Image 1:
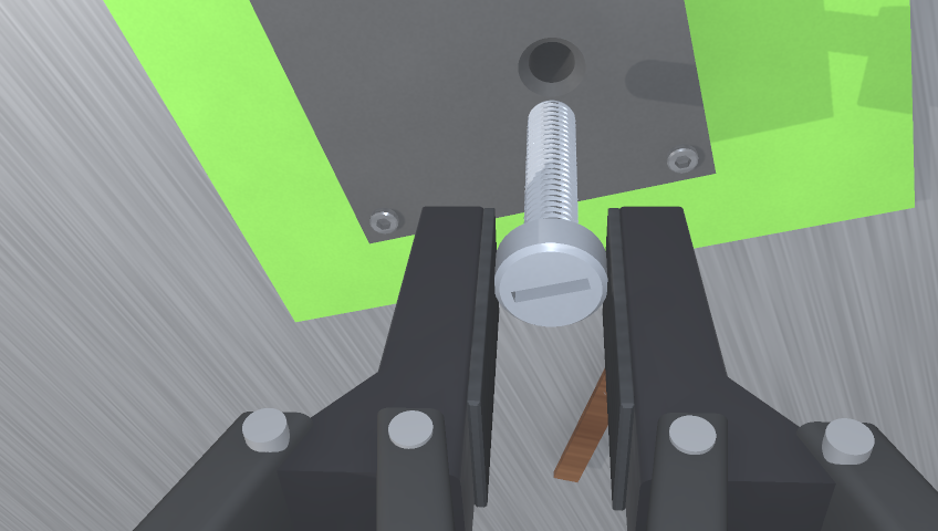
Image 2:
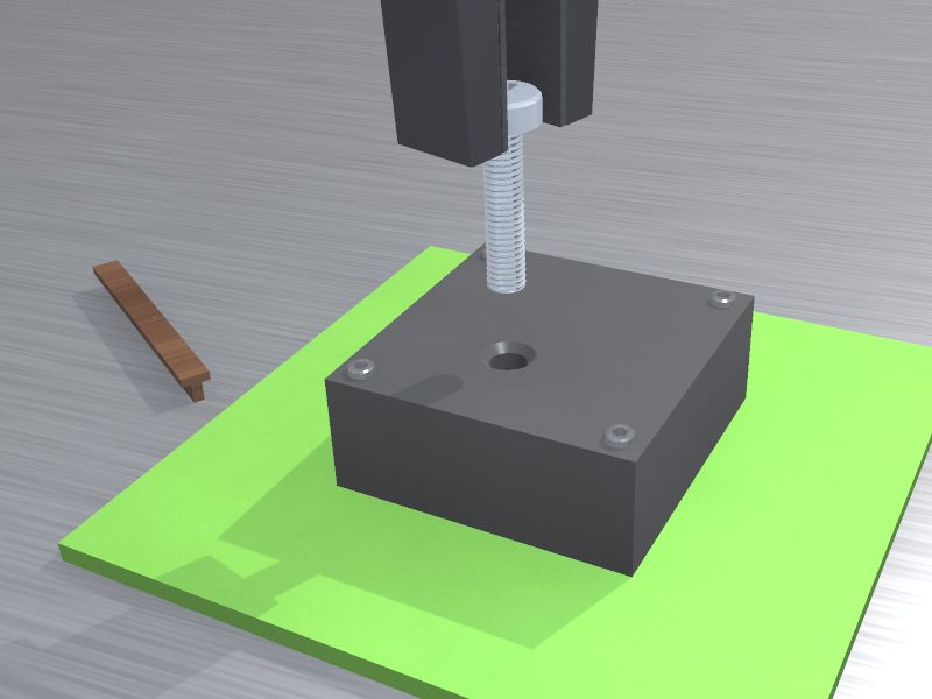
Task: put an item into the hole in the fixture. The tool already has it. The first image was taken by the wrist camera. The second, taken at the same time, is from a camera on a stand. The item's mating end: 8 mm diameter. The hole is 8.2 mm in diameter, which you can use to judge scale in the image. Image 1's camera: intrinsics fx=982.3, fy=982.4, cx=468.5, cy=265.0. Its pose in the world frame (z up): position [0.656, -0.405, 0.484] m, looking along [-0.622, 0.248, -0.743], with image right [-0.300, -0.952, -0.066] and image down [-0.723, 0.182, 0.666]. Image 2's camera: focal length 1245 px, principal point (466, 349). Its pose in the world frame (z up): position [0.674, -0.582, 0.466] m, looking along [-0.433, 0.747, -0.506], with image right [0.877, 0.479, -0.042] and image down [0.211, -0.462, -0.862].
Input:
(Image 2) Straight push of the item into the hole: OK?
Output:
Yes. It's lined up and straight, so guide it straight in.
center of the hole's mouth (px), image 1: (551, 67)
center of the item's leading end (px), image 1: (551, 119)
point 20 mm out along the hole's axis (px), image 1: (551, 132)
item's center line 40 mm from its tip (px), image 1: (550, 286)
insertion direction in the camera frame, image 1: [0.07, -0.67, 0.74]
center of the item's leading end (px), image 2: (506, 285)
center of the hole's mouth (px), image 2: (508, 355)
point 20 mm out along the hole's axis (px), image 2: (505, 270)
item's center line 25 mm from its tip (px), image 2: (503, 171)
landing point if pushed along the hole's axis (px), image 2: (508, 355)
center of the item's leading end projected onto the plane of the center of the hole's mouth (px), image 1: (551, 67)
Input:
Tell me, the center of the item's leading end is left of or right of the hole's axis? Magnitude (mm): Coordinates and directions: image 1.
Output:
0.0 mm
